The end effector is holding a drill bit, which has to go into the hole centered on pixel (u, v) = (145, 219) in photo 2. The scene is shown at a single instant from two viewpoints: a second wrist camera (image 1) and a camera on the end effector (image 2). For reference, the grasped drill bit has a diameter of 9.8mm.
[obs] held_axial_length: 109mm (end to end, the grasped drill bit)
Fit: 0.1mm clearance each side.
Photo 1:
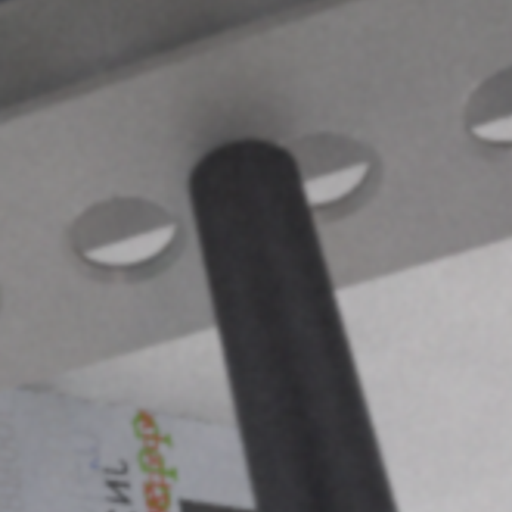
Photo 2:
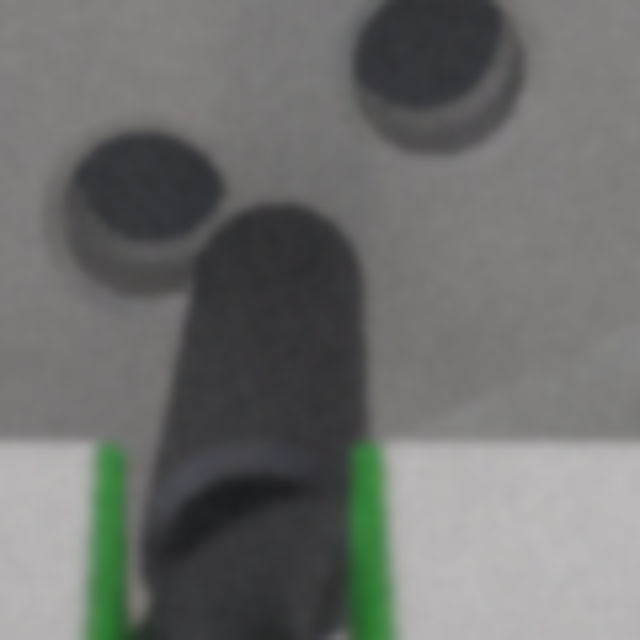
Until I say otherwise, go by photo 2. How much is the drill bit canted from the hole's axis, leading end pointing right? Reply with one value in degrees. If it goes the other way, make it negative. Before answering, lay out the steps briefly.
Leading end at (278, 282)
50 mm back along its center line: (254, 571)
If it were straight, that would be at (297, 575)
The difference has a component of 42.8 px left
At about 24.72 px/mm, that's 42.8 / 24.72 = 1.7 mm
Its rear end leans asin(1.7 / 50) = 2° that way, so its leading end points right
Answer: +2
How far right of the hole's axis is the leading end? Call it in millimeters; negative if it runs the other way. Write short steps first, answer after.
Leading end at (278, 282), hole at (145, 219)
Gap along the axis ≈ 2.5 mm
Pushed straight in, it lands at (278, 272)
Its miss has a component of 132.3 px right
Scale that way ≈ 17.16 px/mm
Offset = 132.3 / 17.16 = 7.7 mm
Answer: +7.7
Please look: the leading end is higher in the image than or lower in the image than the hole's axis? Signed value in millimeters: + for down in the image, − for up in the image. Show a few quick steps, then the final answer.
Leading end at (278, 282), hole at (145, 219)
Gap along the axis ≈ 2.5 mm
Pushed straight in, it lands at (278, 272)
Its miss has a component of 53.0 px down in the image
Scale that way ≈ 16.96 px/mm
Offset = 53.0 / 16.96 = 3.1 mm
Answer: +3.1
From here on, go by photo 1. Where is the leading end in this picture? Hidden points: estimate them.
(241, 172)
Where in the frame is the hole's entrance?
(316, 178)
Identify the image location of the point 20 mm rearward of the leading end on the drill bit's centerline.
(286, 353)
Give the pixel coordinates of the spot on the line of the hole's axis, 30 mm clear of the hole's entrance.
(388, 459)
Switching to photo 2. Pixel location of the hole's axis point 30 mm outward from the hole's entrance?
(126, 354)
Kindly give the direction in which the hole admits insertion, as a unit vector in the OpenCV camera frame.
[0.00, -0.38, 0.93]
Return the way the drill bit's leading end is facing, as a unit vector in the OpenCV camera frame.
[0.03, -0.37, 0.93]
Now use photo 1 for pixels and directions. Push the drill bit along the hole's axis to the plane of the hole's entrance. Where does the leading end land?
(237, 152)
